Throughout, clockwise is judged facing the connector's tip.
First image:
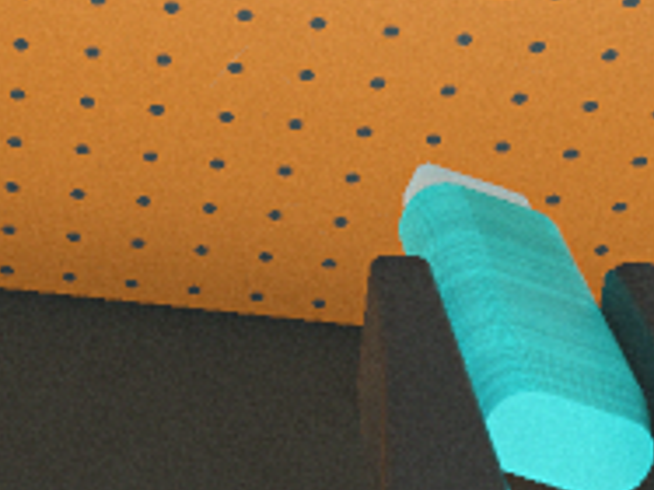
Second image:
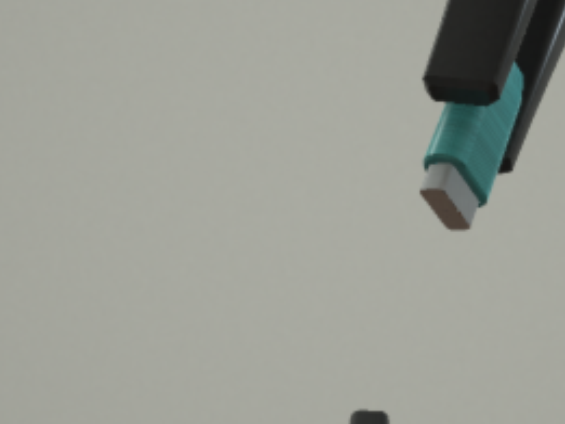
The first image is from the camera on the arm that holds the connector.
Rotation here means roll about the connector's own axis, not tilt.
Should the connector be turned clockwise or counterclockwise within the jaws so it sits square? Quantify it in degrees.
Clockwise, 18°
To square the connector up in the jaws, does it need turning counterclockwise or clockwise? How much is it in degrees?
Clockwise, 18°
